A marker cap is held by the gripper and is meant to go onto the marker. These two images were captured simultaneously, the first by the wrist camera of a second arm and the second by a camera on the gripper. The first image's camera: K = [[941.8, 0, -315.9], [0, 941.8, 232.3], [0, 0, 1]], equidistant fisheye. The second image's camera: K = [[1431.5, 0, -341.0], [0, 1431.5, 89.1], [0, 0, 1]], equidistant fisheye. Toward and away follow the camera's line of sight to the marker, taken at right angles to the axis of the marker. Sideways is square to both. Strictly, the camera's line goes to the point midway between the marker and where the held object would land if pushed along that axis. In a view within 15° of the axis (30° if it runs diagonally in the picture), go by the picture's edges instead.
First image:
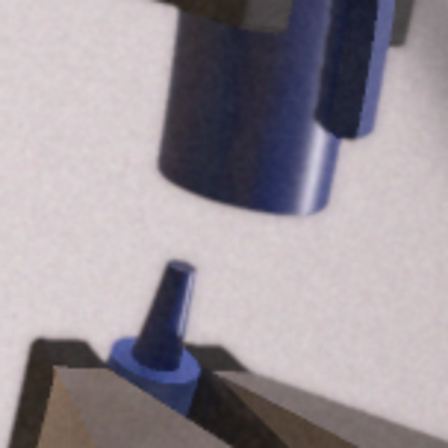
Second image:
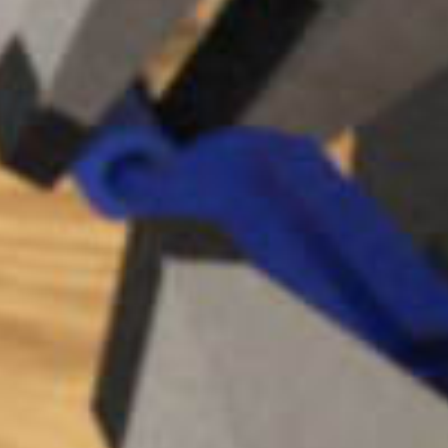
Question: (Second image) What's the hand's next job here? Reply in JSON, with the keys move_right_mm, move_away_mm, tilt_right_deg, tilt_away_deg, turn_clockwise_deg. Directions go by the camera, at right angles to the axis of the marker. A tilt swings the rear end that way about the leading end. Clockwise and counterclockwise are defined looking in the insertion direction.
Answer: {"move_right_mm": -4.6, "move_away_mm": 2.6, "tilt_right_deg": 1, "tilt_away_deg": -3, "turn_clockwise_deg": 0}

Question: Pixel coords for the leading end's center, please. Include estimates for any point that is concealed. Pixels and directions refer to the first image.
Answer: (242, 186)

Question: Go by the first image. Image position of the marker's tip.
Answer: (181, 265)

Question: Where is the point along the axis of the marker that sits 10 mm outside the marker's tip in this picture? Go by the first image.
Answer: (207, 160)

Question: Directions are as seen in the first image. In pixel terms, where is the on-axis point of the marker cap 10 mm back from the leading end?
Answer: (262, 67)

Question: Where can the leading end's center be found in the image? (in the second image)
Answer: (230, 217)

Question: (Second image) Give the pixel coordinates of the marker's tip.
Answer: (163, 222)

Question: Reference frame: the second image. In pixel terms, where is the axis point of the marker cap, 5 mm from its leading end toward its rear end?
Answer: (254, 249)

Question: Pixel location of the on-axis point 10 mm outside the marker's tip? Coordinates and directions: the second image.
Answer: (200, 279)

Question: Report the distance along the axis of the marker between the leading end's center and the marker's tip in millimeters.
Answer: 9.6 mm

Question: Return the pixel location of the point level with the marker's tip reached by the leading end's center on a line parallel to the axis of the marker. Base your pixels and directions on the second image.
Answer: (191, 167)

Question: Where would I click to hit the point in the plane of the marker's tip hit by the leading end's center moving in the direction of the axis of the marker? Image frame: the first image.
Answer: (214, 290)

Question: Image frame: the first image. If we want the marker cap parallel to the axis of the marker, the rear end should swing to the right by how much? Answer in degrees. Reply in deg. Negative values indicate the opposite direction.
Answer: +2.8
